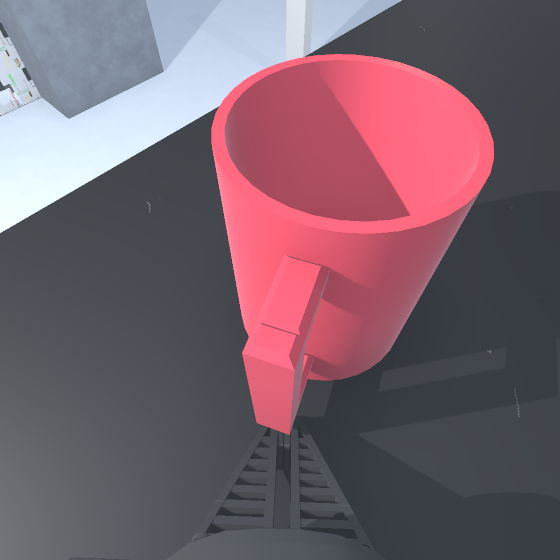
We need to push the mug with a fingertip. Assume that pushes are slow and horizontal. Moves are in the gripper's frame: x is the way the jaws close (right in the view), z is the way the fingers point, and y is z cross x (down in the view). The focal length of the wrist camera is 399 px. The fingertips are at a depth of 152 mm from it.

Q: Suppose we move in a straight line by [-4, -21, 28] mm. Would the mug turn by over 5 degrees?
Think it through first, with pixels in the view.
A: The push goes from [284, 427] to [278, 343].
In the view, it goes mostly up.
The center of mass is at [325, 261]. Projected to the push's height, it's at [317, 309].
The push's line passes left of the center of mass.
Pushing up, left of the center of mass, turns it clockwise.
Answer: Yes.

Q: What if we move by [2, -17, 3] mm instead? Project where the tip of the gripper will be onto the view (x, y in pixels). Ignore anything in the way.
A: [291, 384]

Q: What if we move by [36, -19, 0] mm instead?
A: [384, 387]

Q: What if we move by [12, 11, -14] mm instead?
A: [316, 482]

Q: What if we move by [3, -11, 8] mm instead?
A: [292, 390]
